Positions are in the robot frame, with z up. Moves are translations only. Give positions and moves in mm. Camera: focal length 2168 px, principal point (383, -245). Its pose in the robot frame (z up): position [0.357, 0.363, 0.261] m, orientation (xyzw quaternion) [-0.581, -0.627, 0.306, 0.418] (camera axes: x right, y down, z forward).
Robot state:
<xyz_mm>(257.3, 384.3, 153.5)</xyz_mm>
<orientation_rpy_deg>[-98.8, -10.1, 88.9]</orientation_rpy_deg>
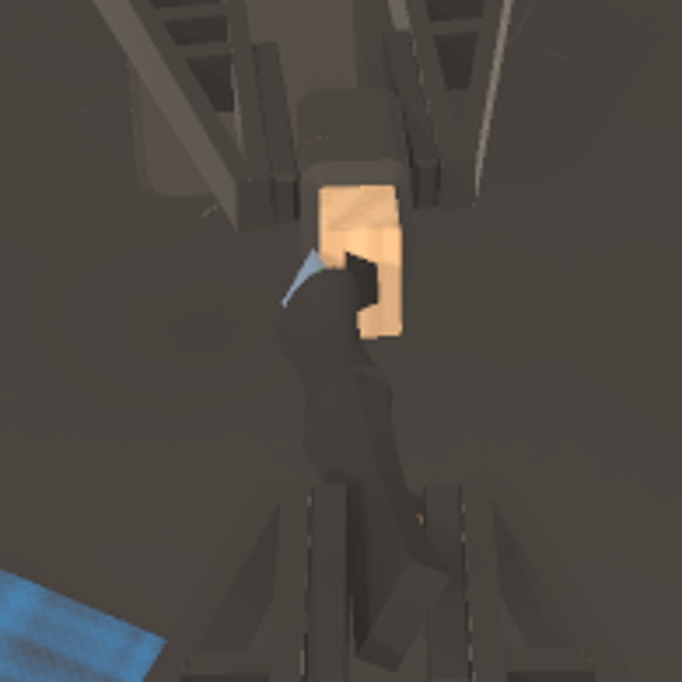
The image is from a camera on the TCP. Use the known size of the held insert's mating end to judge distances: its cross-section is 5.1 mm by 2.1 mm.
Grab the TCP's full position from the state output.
(257.3, 384.3, 153.5)

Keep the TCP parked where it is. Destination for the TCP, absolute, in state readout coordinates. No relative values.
(257.3, 384.3, 153.5)

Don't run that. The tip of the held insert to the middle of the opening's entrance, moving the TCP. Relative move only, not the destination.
(-0.3, 4.3, -0.1)
